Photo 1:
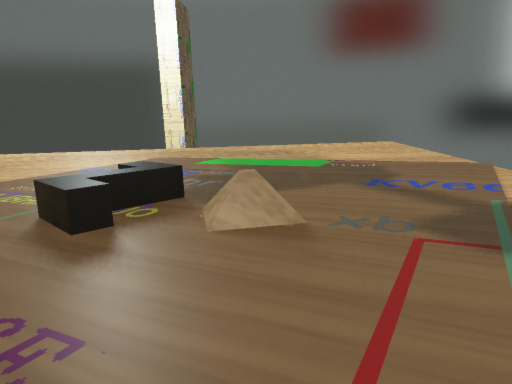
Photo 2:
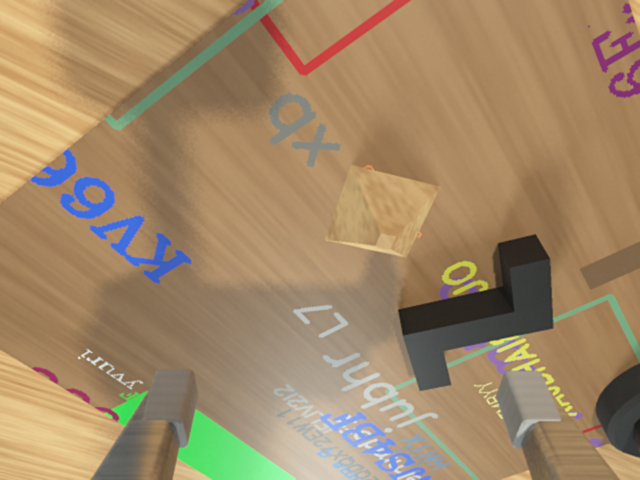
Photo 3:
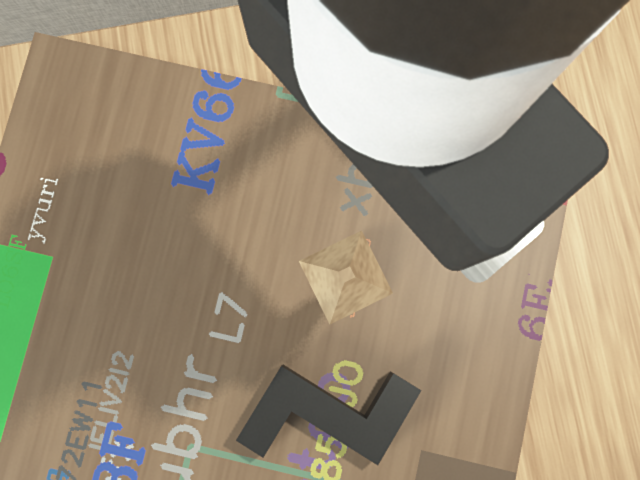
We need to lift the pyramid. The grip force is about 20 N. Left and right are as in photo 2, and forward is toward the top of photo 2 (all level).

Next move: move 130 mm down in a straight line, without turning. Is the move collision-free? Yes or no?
No
